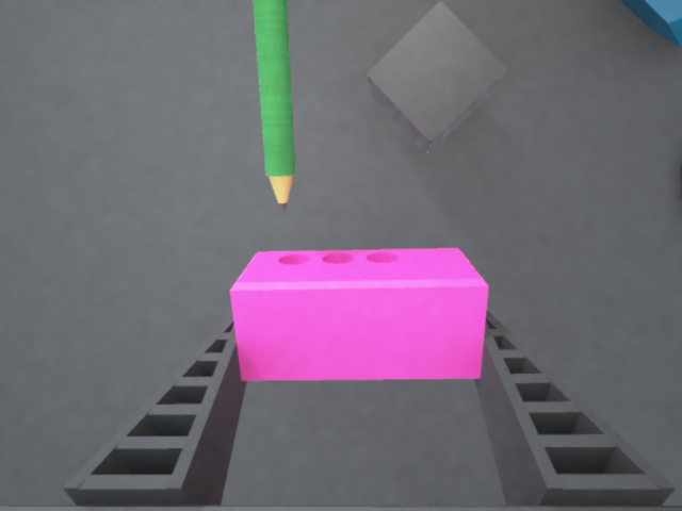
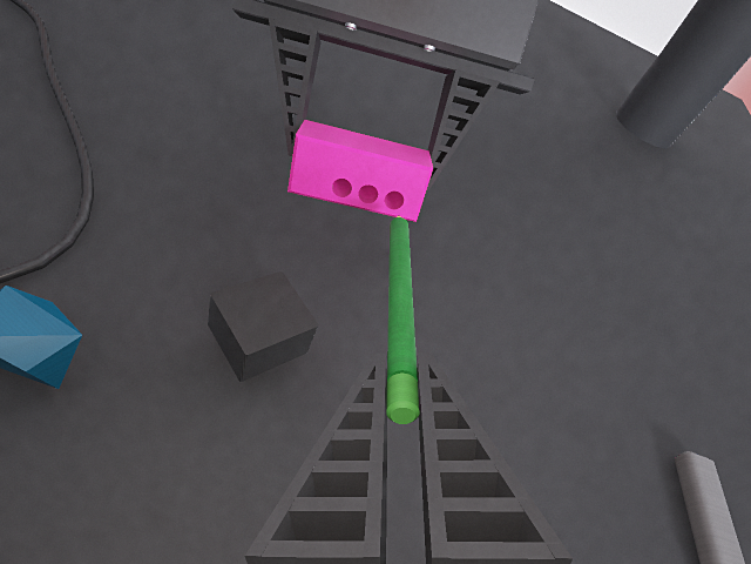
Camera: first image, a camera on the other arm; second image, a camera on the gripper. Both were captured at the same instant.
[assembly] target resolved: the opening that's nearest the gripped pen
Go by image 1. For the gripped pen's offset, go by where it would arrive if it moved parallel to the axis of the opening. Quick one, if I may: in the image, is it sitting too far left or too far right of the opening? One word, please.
left

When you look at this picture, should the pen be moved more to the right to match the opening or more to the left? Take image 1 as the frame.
right

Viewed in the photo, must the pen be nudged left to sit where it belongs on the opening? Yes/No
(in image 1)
No

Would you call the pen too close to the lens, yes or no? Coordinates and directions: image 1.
No
